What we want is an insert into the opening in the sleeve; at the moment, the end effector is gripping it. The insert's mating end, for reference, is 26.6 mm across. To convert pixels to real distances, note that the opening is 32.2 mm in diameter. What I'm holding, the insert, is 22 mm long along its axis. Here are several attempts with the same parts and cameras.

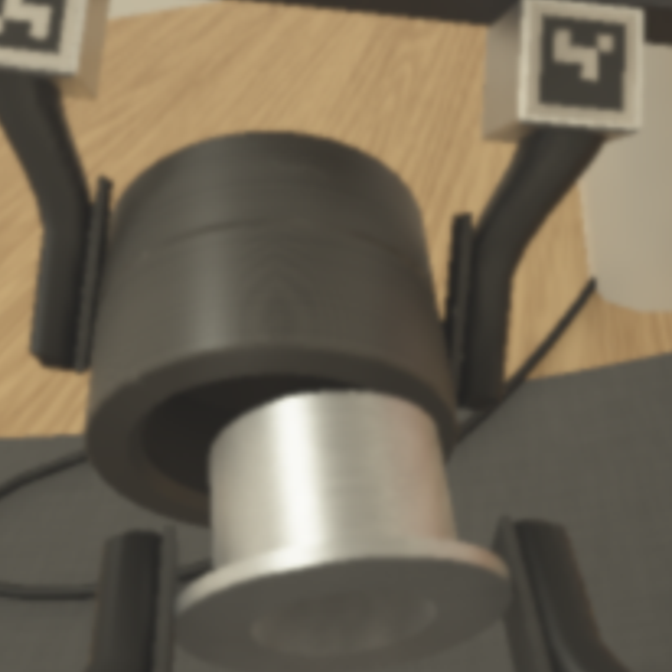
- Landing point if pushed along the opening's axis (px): [323, 431]
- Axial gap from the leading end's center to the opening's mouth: 3.3 mm

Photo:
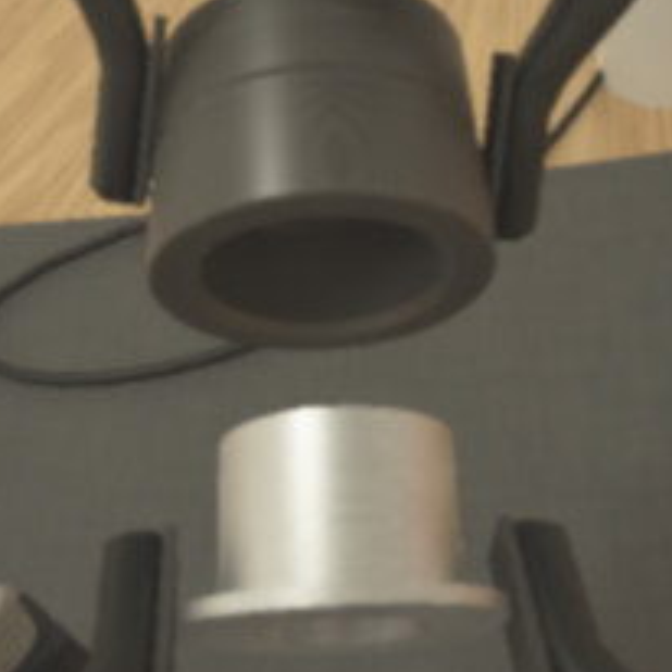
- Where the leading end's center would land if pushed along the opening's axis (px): [327, 263]
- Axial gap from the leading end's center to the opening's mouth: 24.5 mm

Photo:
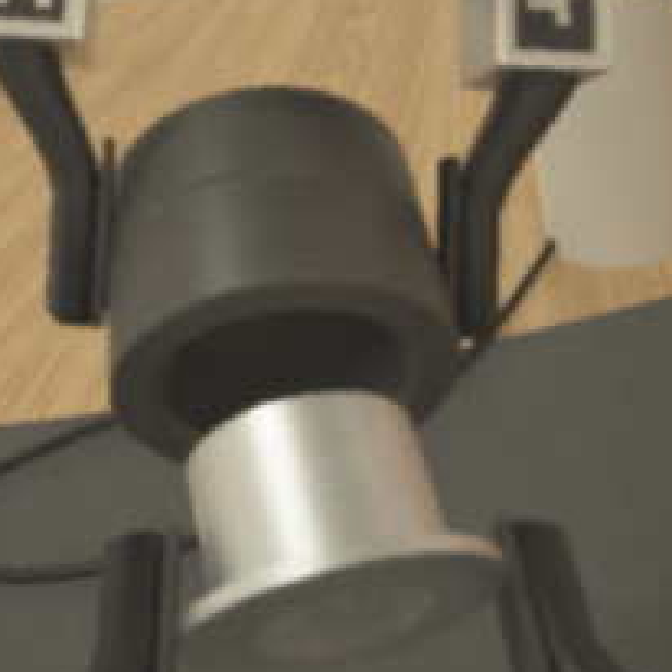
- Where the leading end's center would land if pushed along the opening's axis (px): [288, 364]
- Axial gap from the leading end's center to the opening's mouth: 13.2 mm

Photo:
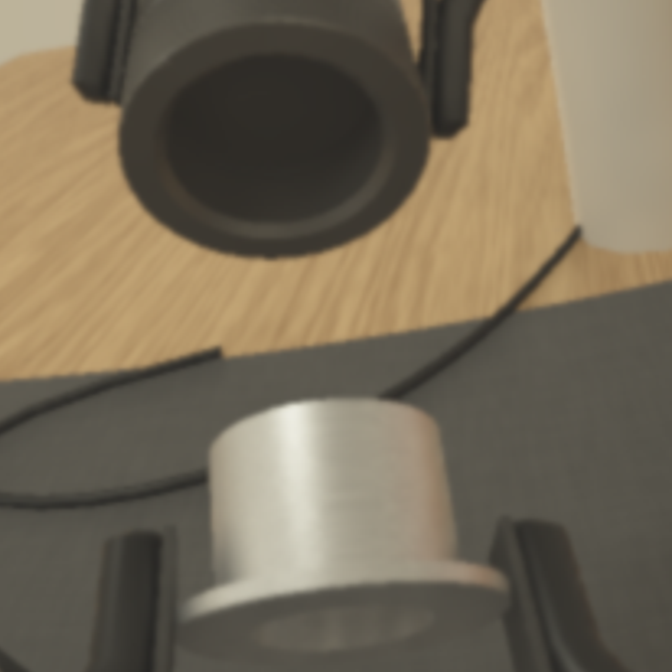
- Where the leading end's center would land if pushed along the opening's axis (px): [305, 179]
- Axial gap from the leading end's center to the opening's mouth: 47.8 mm

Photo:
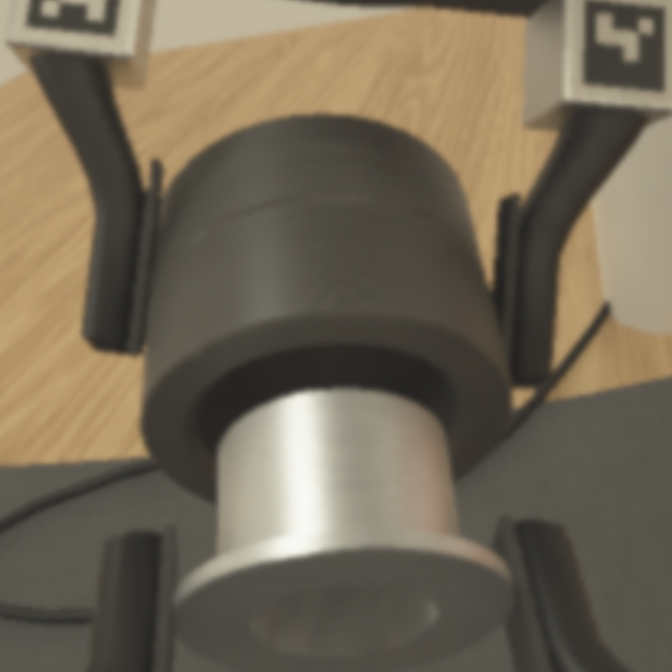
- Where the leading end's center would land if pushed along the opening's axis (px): [330, 420]
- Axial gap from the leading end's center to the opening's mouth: 5.2 mm

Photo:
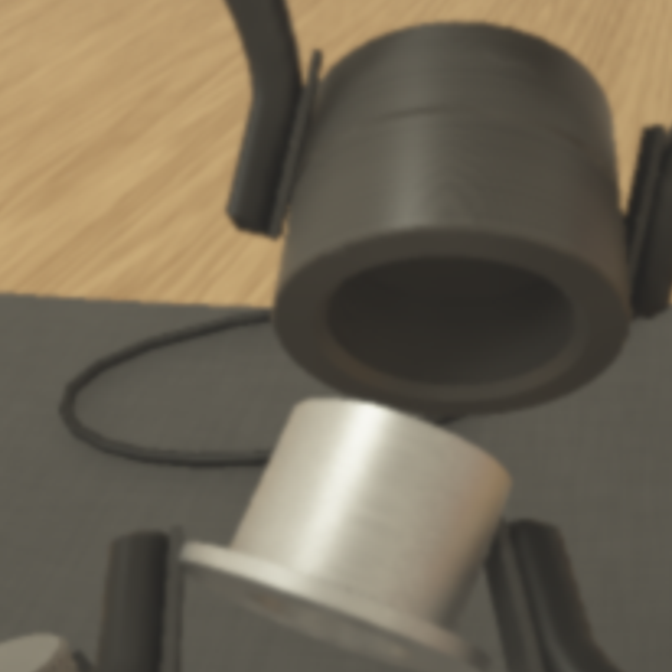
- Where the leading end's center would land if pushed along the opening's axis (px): [413, 319]
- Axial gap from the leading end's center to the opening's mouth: 18.5 mm

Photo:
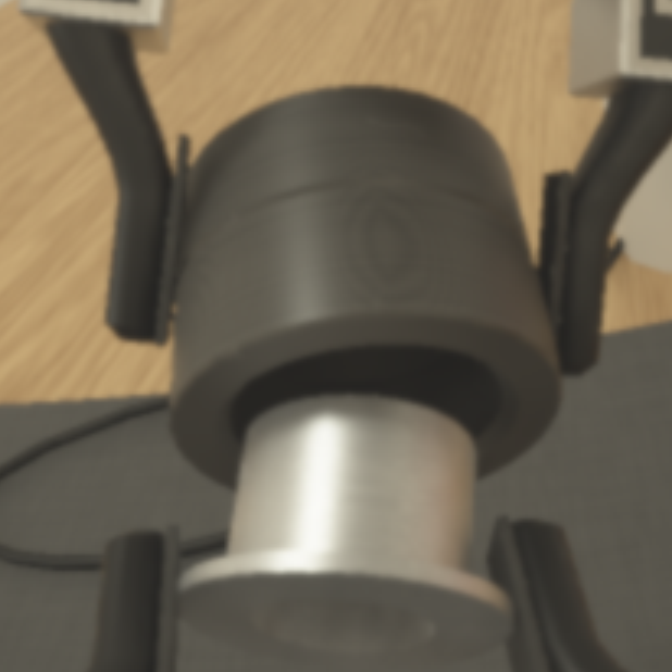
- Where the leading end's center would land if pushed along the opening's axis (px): [358, 436]
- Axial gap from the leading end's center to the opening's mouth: 2.1 mm

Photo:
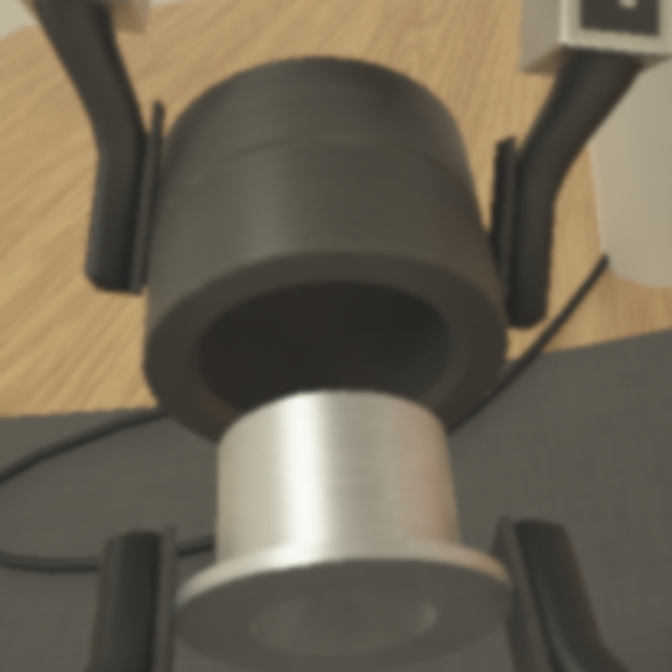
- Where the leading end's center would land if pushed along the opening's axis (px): [326, 370]
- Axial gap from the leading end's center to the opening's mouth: 12.2 mm
